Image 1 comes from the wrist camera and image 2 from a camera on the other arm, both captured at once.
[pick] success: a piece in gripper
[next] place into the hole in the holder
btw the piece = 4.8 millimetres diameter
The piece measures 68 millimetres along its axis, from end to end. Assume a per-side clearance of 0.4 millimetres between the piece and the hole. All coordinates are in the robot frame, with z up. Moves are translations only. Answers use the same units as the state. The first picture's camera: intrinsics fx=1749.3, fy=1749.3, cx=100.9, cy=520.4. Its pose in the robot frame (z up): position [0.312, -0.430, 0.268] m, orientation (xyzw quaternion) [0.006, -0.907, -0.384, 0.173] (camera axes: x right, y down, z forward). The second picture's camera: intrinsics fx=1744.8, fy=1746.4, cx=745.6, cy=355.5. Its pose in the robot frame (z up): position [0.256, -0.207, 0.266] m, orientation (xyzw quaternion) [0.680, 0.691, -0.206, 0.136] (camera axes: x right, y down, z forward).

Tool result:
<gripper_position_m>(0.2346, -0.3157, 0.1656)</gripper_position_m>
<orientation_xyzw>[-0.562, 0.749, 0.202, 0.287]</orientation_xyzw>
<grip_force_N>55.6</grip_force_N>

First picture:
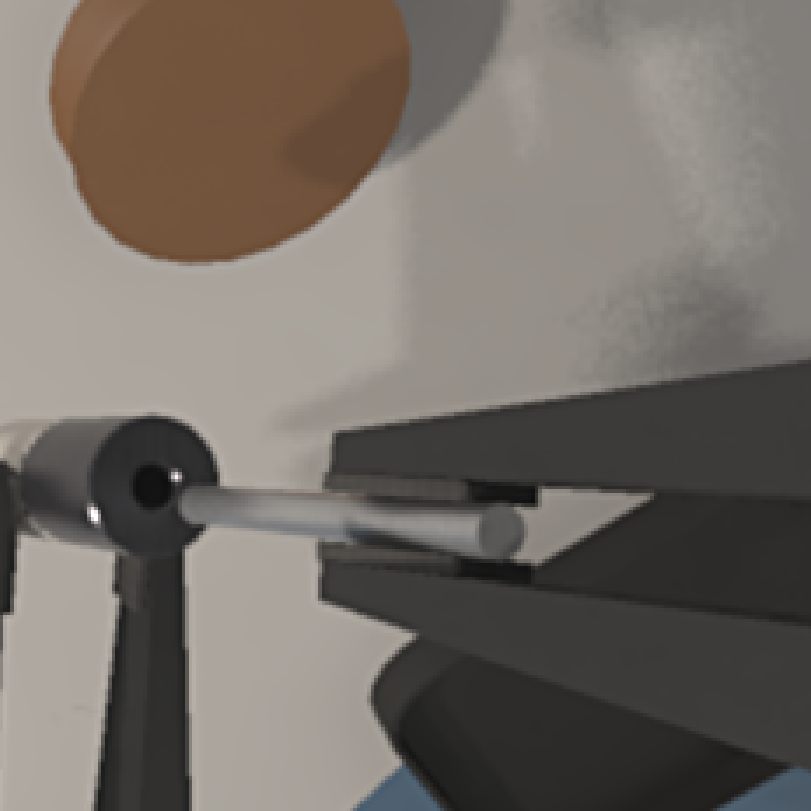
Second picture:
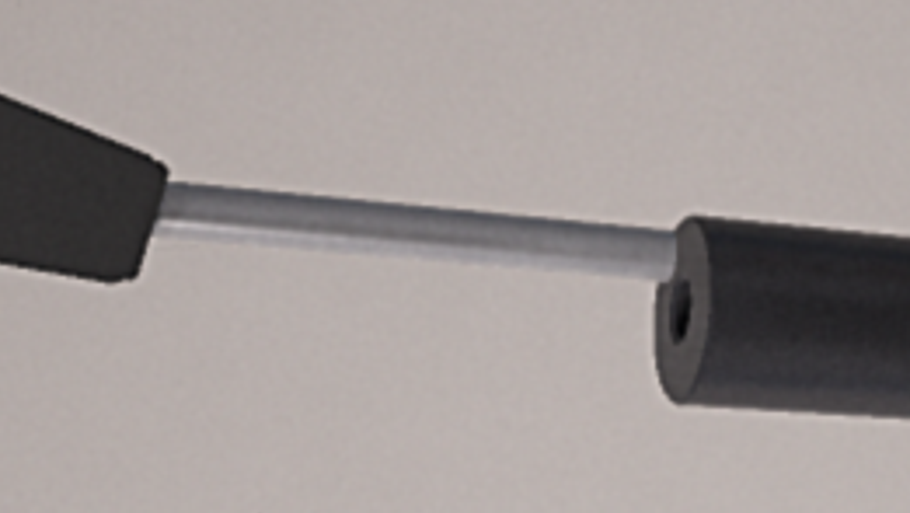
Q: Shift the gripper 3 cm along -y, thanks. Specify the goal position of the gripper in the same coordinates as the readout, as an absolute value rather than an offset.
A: (0.2346, -0.3457, 0.1656)
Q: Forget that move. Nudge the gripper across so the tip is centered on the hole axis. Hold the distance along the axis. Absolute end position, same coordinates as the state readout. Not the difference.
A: (0.2390, -0.3177, 0.1638)
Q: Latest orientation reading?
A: [-0.562, 0.749, 0.202, 0.287]
